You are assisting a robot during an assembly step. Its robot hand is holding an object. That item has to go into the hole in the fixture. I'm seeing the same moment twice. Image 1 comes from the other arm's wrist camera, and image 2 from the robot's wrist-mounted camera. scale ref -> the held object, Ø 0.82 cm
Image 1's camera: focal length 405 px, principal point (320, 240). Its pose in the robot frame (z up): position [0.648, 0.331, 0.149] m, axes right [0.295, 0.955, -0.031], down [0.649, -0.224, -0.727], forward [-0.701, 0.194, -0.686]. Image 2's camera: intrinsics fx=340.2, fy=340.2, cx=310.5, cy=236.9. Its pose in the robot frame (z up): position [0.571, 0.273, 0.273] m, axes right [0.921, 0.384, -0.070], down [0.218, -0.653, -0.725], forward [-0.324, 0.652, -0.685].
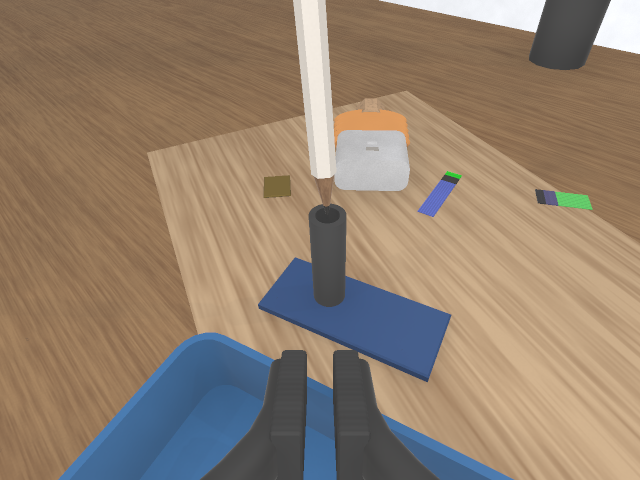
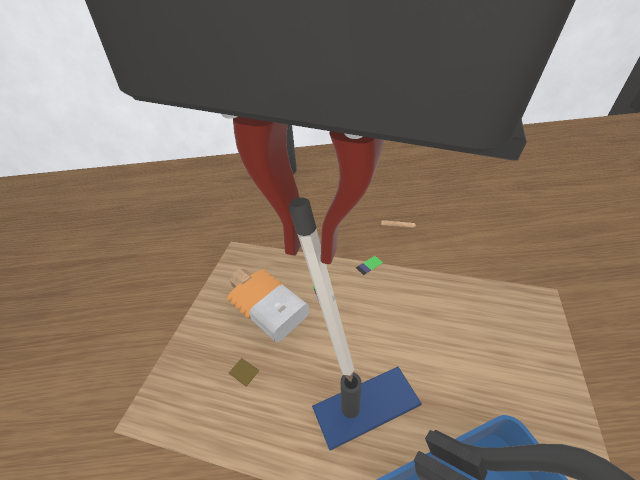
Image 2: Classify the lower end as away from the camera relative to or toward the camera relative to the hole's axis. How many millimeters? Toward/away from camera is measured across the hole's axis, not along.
toward, 0.1 mm

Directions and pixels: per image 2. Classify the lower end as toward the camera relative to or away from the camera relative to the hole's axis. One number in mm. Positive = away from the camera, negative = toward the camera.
-0.1

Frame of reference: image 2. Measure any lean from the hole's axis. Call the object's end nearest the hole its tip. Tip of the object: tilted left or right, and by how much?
Right by 9°

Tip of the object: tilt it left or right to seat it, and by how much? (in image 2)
Left by 9°

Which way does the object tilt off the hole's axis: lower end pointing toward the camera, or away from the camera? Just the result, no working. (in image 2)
toward

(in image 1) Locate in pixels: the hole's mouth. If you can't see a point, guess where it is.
(327, 215)

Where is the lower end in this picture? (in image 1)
(327, 214)

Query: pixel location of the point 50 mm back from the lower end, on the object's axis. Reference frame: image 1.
(314, 59)

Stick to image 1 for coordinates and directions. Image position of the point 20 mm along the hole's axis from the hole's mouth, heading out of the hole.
(326, 166)

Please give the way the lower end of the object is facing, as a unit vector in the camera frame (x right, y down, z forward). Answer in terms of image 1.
[0.08, 0.82, 0.57]

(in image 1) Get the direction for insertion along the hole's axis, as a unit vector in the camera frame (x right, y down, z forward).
[0.03, 0.73, 0.69]

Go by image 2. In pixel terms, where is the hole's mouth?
(351, 382)

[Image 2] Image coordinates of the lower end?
(351, 381)

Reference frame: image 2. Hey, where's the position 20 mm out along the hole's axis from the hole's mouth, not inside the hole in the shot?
(351, 367)

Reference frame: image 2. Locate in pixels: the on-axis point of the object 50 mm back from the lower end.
(337, 337)

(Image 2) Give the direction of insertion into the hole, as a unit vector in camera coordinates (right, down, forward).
[0.07, 0.73, 0.69]

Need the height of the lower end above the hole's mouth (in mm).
0.5 mm

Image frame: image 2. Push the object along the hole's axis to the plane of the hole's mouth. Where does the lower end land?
(351, 382)

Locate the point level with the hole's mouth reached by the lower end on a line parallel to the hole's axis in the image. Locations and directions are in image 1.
(327, 215)
